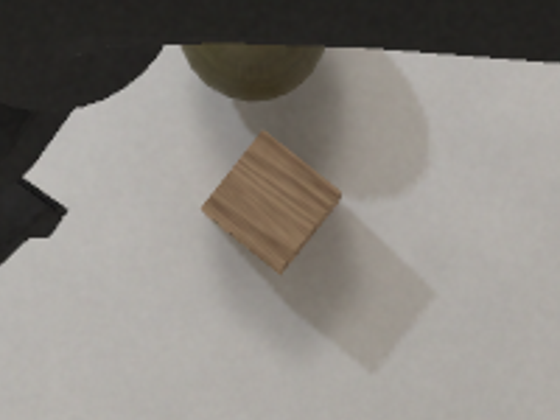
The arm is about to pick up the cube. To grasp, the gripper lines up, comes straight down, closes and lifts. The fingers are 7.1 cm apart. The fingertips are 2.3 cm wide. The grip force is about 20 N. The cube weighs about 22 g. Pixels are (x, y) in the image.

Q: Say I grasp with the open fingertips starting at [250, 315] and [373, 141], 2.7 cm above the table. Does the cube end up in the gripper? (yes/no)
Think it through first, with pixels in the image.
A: Way in: clear.
The fingers overlap it by 0.6 cm from their tips.
Width at the pads: 3.3 cm
Once gripped, the pads press on it head-on.
Weight: about 22 g
Center of mass: [272, 204], 1.2 cm horizontally from the middle of where it's gripped
The pads can hold that.
Answer: yes
